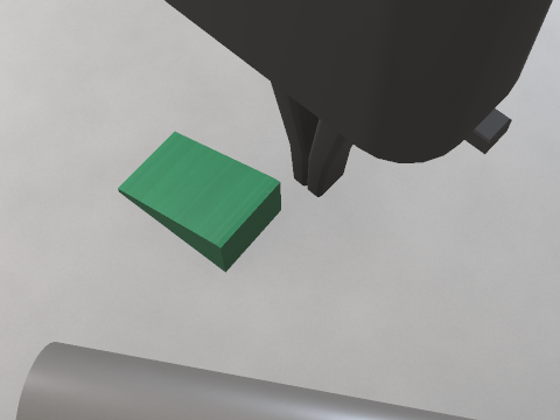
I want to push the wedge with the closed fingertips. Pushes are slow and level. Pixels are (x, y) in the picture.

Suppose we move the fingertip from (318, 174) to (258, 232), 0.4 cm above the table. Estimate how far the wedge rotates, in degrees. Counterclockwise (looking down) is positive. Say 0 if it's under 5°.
-29
